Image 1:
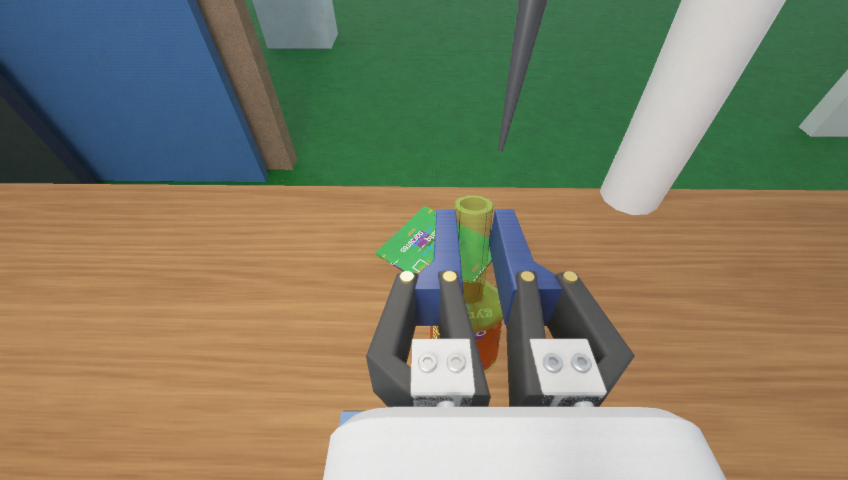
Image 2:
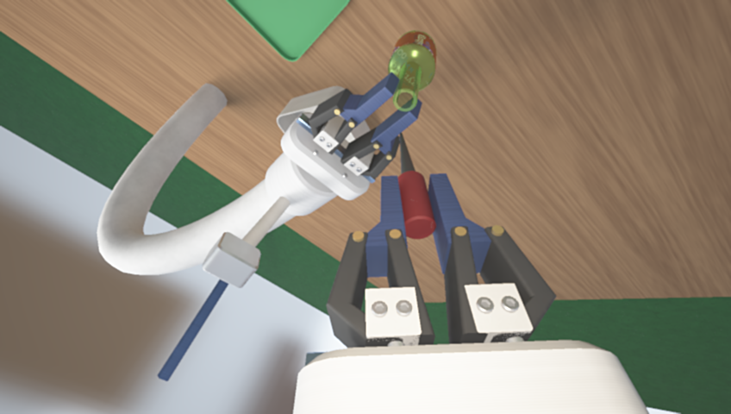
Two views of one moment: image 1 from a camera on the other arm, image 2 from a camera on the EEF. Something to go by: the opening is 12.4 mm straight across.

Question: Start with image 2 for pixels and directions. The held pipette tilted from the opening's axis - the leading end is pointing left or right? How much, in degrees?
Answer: 11° left
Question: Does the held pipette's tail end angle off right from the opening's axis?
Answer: yes
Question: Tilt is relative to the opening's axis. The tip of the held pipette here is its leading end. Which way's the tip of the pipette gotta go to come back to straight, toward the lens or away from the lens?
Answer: Toward
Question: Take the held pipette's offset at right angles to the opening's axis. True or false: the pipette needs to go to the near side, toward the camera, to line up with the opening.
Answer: True
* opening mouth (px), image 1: (473, 203)
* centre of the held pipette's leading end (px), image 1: (500, 150)
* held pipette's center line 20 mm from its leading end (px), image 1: (512, 96)
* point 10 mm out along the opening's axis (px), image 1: (475, 183)
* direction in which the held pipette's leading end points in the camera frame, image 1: [-0.13, 0.89, 0.43]
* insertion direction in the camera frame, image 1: [0.01, 0.83, 0.56]
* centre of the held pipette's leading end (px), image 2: (400, 133)
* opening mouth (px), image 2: (405, 100)
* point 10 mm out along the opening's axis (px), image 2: (403, 106)
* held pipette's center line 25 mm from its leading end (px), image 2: (404, 154)
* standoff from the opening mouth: 27.3 mm
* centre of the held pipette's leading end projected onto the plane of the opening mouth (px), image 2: (404, 114)
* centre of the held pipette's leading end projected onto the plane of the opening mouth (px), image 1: (493, 212)
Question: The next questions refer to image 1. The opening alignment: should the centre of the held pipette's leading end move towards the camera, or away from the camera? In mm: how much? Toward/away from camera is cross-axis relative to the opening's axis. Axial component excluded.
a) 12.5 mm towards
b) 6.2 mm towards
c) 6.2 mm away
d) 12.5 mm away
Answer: c
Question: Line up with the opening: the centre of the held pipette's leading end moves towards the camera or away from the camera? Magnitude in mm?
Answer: 6.2 mm away
